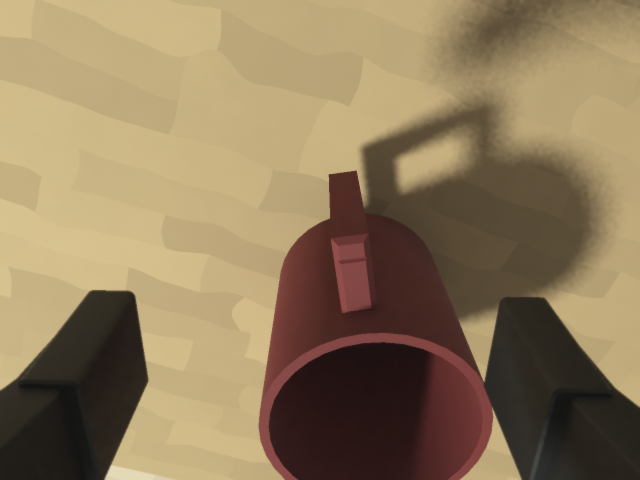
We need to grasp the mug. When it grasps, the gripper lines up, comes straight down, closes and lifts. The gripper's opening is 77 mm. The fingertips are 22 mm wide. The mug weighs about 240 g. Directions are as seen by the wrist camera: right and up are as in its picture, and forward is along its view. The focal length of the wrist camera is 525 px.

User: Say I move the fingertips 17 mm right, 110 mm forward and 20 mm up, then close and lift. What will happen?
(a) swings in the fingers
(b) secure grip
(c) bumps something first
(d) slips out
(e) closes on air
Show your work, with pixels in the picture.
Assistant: Open fingertips: (269, 244) and (448, 247)
Their height above the table: 30 mm
Way in: clear.
The fingers overlap it by 68 mm from their tips.
Width at the pads: 58 mm
Once gripped, the pads press on it head-on.
Weight: about 240 g
Center of mass: (362, 322), 29 mm horizontally from the middle of where it's gripped
The pads can hold that.
Answer: b

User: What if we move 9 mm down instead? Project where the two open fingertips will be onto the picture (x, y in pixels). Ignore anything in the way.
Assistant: (142, 380) and (490, 385)

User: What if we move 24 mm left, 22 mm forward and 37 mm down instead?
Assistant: (82, 463) and (373, 467)

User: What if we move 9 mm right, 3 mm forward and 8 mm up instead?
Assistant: (185, 303) and (524, 308)

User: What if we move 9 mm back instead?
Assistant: (128, 346) and (504, 352)
